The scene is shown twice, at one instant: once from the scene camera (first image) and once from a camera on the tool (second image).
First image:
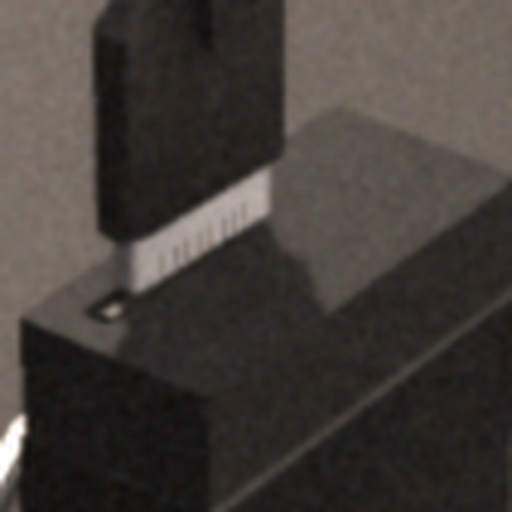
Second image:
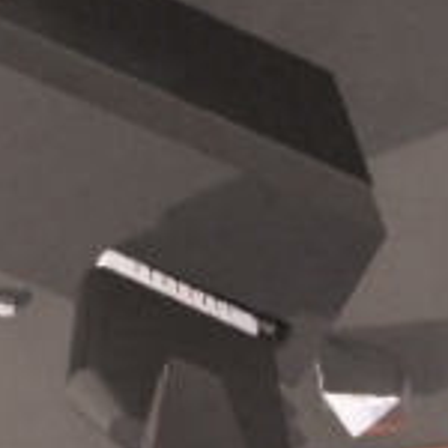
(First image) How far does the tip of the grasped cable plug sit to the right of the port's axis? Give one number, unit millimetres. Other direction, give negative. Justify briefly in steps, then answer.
Leading end at (191, 246), port at (160, 274)
Gap along the axis ≈ 1.0 mm
Pushed straight in, it lands at (191, 253)
Its miss has a component of 31.8 px to the right
Scale that way ≈ 7.4 px/mm
Offset = 31.8 / 7.4 = 4.3 mm
Final answer: 4.3

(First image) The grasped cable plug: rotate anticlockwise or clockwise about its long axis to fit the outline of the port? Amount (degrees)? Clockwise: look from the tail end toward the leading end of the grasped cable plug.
3° anticlockwise

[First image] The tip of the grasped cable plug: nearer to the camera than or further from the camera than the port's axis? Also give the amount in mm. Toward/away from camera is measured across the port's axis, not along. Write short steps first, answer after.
The first image: leading end at (191, 246), port at (160, 274)
The second image: leading end at (177, 295), port at (213, 308)
Let g be the gap along the axis, d the offset away from the first image's camera, and s the offset to the right in the first image
s ≈ 4.3 mm
In the first image it looks 3.7 mm out along the axis: 0.84 g + 0.54 d = 3.7
In the second image it looks -5.8 mm across the axis (right is positive): -0.99 d - 0.16 s = -5.8
Solving: g = 1.1 mm, d = 5.2 mm
Final answer: 5.2 mm further
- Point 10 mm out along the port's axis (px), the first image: (159, 210)
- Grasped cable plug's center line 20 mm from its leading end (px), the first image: (190, 119)
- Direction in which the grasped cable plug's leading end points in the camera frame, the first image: [0.02, 0.85, 0.53]
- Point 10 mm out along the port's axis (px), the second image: (216, 338)
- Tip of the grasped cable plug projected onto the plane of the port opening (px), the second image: (177, 292)

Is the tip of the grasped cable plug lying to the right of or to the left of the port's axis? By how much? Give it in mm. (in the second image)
5.9 mm left

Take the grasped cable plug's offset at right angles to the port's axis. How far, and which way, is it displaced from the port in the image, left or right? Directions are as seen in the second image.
5.9 mm left
